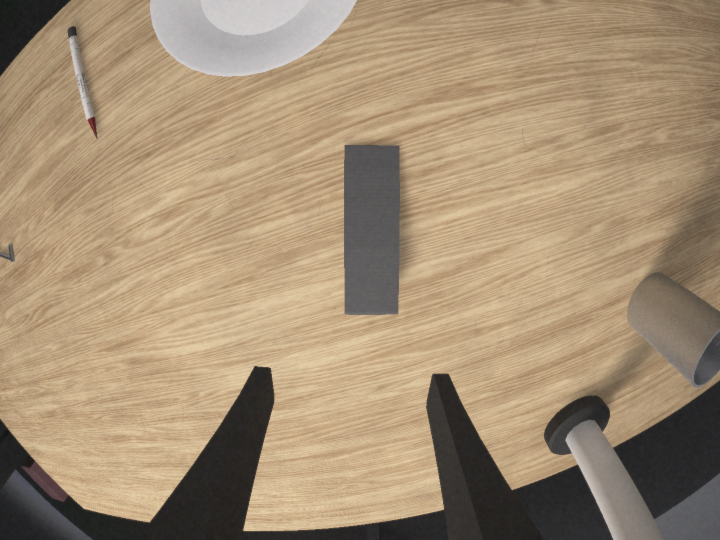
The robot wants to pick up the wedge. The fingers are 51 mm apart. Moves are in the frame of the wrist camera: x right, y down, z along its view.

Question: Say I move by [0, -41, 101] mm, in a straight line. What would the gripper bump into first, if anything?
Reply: Nothing
